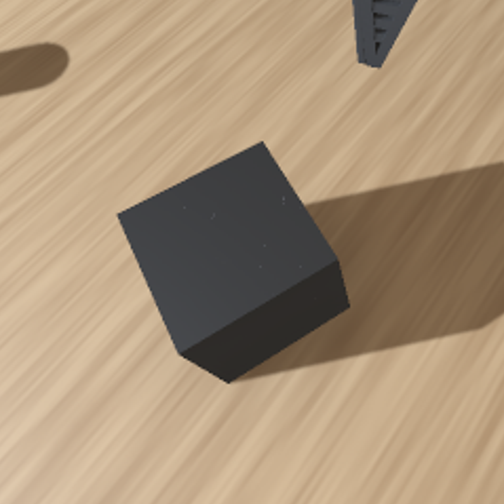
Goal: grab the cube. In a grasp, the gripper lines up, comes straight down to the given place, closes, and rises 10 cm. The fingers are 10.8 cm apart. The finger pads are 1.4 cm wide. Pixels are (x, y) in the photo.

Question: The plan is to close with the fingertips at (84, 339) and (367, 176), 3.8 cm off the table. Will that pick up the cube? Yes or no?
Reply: Yes
